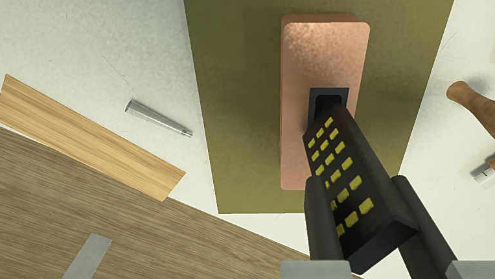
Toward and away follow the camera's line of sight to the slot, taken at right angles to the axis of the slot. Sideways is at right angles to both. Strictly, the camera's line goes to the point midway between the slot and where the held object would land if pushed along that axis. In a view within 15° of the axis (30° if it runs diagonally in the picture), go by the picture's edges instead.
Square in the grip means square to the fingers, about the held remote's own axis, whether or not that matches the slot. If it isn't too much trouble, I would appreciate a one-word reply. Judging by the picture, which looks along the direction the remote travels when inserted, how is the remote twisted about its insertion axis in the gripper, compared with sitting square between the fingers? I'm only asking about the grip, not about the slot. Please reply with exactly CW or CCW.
CW
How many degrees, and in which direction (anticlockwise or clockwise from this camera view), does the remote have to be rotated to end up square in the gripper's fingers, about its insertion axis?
32°, anticlockwise
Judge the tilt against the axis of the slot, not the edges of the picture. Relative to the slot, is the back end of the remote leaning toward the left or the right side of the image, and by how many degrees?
Toward the right side, 2 degrees
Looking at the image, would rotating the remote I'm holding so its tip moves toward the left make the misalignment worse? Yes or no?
Yes
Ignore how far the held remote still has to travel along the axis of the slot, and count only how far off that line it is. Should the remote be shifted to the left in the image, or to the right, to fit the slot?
It should be shifted to the right.
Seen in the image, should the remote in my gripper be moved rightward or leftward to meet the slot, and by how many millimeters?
Rightward, 2.1 mm
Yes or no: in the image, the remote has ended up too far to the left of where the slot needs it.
Yes
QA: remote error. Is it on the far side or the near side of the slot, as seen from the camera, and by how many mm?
Far side, 1.7 mm
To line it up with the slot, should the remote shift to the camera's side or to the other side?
the camera's side
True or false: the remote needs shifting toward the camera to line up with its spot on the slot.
True
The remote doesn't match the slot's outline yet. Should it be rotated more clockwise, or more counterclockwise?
It should be rotated more counterclockwise.
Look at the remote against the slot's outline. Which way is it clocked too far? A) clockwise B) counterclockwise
A
